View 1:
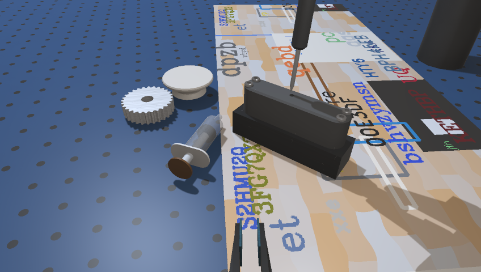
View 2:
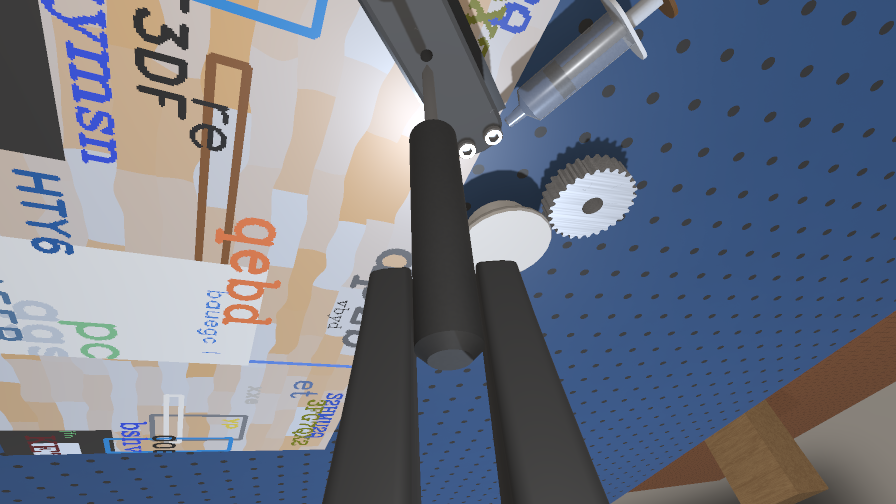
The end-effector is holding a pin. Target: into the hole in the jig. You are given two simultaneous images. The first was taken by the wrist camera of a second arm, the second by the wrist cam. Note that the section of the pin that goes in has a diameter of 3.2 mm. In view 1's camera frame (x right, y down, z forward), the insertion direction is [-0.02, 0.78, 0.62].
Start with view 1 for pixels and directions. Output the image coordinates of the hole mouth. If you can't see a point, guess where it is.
[291, 95]
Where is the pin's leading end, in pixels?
[290, 91]
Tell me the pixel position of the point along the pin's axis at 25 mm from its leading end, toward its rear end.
[296, 59]
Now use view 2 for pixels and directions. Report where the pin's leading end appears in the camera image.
[427, 65]
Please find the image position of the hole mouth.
[426, 55]
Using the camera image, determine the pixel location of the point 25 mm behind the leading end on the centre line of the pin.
[430, 115]
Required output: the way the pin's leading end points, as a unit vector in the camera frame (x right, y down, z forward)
[-0.06, -0.76, 0.65]
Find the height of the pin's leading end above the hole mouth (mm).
2.1
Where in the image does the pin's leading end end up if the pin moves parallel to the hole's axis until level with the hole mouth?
[425, 62]
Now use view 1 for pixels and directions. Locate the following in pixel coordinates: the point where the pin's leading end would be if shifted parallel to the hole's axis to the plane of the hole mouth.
[290, 94]
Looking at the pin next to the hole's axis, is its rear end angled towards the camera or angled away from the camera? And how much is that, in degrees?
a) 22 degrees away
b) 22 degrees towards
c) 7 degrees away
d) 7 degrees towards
c
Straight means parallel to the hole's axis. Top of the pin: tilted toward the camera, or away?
Away
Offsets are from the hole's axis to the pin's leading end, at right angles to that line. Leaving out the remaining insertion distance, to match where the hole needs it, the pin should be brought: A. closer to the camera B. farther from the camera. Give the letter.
A
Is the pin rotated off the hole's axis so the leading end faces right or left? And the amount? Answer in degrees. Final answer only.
2 degrees left
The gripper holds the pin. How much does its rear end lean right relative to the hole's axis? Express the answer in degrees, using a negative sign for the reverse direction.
+2
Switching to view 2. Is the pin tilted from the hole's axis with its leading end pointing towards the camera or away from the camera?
Towards
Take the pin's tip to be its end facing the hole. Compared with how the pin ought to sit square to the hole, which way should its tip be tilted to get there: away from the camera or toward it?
Away from the camera
